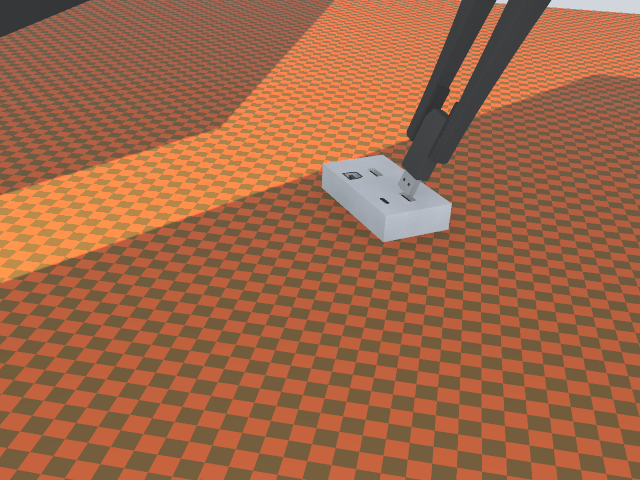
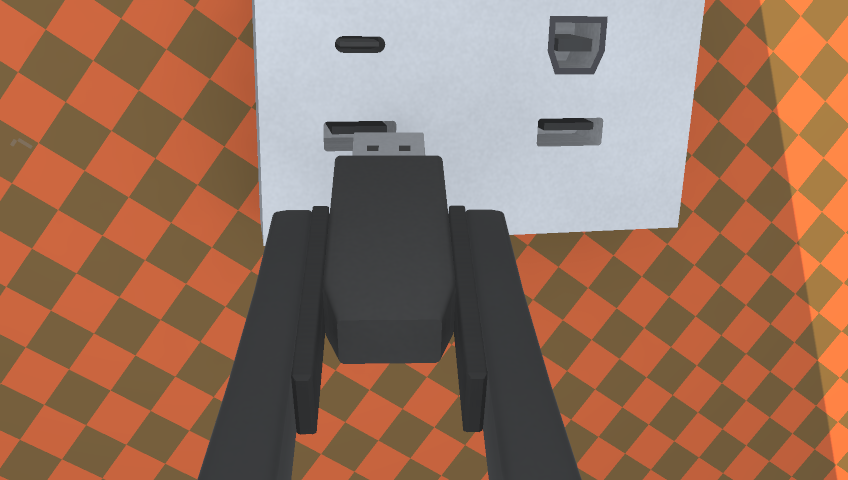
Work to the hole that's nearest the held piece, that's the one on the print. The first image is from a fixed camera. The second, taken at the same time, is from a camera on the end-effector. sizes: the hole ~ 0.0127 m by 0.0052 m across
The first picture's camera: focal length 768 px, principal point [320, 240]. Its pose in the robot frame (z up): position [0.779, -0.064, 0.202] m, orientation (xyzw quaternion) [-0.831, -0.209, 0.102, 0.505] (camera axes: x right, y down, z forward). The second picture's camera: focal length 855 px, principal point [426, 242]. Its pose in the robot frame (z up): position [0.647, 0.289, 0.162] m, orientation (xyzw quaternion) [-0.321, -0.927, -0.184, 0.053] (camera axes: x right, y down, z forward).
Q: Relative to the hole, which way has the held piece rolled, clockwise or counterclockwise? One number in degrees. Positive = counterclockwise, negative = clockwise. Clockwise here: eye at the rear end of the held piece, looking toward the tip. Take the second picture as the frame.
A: 2
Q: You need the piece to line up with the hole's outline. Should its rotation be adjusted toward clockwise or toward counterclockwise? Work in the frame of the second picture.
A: It should be adjusted toward clockwise.
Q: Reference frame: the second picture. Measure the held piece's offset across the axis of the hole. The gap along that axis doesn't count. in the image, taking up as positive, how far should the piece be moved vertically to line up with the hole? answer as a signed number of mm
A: +1 mm
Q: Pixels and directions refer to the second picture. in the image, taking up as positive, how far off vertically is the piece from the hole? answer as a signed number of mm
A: -1 mm
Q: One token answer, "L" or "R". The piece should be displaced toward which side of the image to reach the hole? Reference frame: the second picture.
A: L
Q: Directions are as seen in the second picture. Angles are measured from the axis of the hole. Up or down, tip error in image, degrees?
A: Up 17°
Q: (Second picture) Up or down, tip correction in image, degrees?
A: Down 17°
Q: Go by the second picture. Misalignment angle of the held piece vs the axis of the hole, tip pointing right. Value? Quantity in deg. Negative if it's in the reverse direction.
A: 10
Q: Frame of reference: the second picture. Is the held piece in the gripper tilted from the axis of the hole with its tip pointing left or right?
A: Right
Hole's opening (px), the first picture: [407, 196]
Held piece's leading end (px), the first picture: [405, 190]
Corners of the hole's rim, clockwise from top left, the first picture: [398, 193], [405, 191], [417, 200], [409, 201]
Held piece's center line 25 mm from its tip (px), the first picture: [424, 154]
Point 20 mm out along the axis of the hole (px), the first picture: [410, 164]
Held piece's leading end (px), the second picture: [388, 143]
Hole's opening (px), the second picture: [360, 136]
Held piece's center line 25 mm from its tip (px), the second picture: [389, 225]
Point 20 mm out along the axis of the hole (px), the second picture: [379, 161]
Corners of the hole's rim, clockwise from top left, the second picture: [323, 121], [396, 120], [395, 149], [323, 151]
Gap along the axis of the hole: 2 mm
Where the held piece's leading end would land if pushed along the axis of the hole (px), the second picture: [387, 141]
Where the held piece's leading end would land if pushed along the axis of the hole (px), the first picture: [404, 193]
